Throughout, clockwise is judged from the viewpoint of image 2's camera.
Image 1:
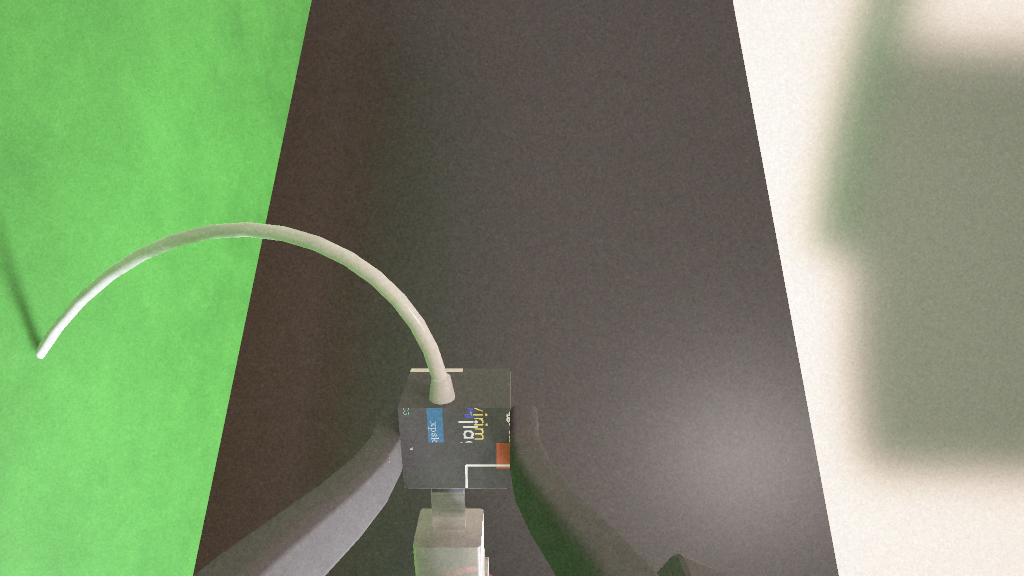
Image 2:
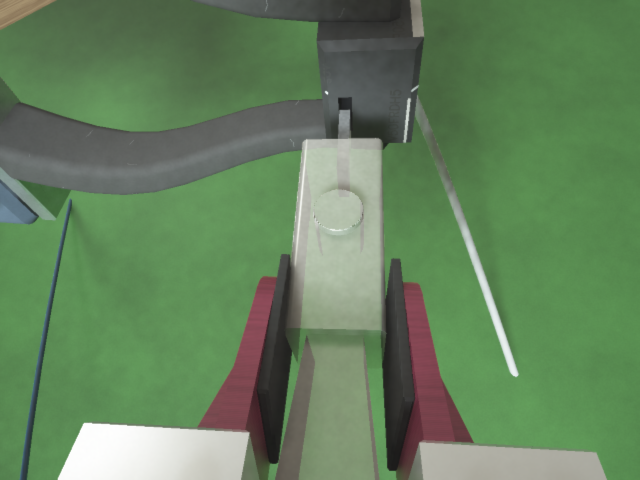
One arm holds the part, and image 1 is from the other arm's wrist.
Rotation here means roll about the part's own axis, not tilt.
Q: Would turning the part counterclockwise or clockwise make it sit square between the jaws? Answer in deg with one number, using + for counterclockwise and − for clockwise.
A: -3.7
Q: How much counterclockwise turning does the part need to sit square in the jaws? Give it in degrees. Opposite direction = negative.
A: -3.7
